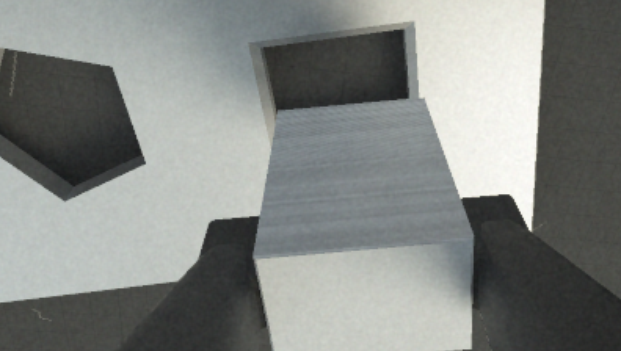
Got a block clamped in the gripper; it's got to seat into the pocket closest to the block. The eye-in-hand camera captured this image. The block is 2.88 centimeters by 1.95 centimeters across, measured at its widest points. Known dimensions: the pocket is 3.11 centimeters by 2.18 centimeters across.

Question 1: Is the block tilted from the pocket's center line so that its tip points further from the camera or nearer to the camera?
Further

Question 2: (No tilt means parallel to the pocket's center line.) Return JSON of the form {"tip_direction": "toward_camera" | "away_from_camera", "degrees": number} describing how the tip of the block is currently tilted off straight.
{"tip_direction": "away_from_camera", "degrees": 3}

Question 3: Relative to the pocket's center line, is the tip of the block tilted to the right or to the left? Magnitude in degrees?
0°

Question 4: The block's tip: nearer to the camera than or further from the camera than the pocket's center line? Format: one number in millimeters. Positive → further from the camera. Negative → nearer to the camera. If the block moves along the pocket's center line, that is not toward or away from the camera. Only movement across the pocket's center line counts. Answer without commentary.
5.9

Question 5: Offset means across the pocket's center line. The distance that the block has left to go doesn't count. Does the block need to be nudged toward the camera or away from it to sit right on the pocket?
Toward it
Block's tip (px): (354, 149)
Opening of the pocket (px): (339, 90)
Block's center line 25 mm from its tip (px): (360, 210)
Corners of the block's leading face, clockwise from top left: (277, 110), (424, 96), (425, 185), (291, 197)
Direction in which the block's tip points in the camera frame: [-0.04, -0.55, 0.83]
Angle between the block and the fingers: 0°
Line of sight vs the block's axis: 25°
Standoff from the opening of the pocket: 17.0 mm
